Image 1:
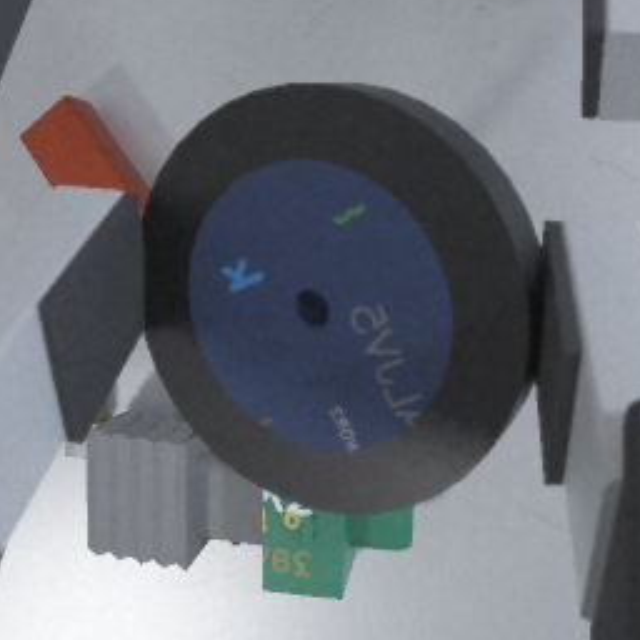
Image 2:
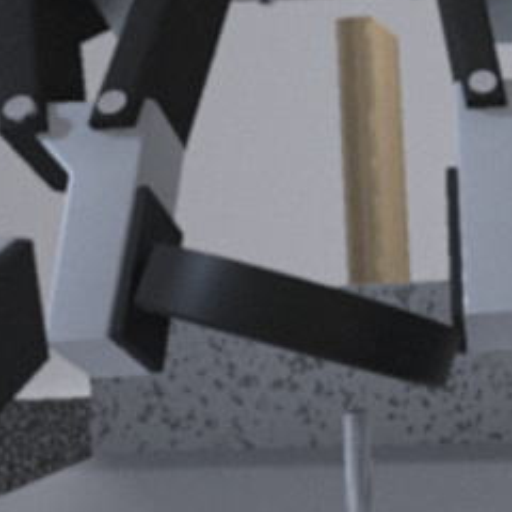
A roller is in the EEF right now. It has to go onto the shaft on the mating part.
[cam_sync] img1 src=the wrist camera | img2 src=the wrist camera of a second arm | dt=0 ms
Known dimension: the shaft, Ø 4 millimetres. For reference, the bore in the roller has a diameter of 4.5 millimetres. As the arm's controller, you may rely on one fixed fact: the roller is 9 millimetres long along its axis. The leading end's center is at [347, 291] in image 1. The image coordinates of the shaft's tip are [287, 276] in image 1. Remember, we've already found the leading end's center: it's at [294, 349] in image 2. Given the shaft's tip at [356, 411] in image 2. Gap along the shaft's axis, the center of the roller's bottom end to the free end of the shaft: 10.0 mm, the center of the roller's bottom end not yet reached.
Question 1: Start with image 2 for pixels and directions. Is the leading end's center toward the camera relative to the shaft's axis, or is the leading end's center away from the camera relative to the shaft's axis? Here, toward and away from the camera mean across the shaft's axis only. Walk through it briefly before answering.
Leading end at [294, 349], shaft at [356, 411]
Gap along the axis ≈ 10.0 mm
Pushed straight on, it lands at [297, 414]
Its miss has a component of 2.8 px away from the camera
Scale that way ≈ 1.28 px/mm
Offset = 2.8 / 1.28 = 2.2 mm
So: away
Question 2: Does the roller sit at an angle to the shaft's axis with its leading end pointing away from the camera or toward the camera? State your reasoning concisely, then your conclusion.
If it were straight, the roller would be seen about 83° from end-on
It's seen about 89° from end-on
Its back end leans 89 - 83 = 6° away from the camera, so its leading end points toward the camera
So: toward
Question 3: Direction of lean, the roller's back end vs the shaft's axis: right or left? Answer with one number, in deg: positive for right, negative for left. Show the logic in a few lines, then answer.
Leading end at [294, 349]
10 mm back along its center line: [314, 286]
If it were straight, that would be at [291, 284]
The difference has a component of 22.9 px right
At about 6.55 px/mm, that's 22.9 / 6.55 = 3.5 mm
Its back end leans asin(3.5 / 10) = 20° that way, so its leading end points left
So: 20
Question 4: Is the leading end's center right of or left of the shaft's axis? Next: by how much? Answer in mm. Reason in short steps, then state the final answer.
Leading end at [294, 349], shaft at [356, 411]
Gap along the axis ≈ 10.0 mm
Pushed straight on, it lands at [297, 414]
Its miss has a component of 59.3 px left
Scale that way ≈ 6.66 px/mm
Offset = 59.3 / 6.66 = 8.9 mm
So: 8.9 mm left
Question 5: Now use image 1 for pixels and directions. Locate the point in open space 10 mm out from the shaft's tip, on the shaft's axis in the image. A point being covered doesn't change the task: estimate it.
[271, 281]
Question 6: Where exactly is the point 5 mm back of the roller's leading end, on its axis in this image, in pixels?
[328, 301]
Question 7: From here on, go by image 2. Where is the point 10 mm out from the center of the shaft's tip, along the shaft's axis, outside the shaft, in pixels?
[353, 345]
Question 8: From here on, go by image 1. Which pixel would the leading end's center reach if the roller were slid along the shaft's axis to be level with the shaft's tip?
[356, 285]
